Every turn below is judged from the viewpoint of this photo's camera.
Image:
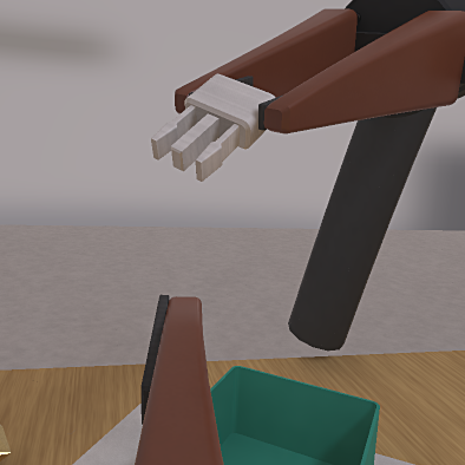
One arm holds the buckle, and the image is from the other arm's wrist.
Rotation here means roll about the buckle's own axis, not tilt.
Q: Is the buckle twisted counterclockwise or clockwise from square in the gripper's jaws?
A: clockwise
